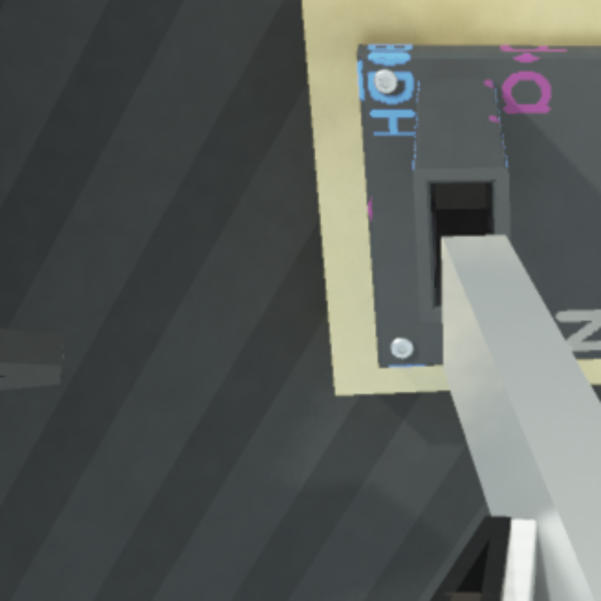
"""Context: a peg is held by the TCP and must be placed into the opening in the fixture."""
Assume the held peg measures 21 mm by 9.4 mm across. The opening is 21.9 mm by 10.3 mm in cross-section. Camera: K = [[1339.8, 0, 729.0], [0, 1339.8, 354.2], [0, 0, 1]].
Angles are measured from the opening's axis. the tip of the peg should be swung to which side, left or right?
right
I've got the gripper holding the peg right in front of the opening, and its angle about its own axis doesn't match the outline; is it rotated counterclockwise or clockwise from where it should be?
It's rotated 2° clockwise from where it should be.
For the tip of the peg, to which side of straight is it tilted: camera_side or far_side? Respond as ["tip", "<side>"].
["tip", "far_side"]
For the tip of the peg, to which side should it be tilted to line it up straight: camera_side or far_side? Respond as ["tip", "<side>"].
["tip", "camera_side"]
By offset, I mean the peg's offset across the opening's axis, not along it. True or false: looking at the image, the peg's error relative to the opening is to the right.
True
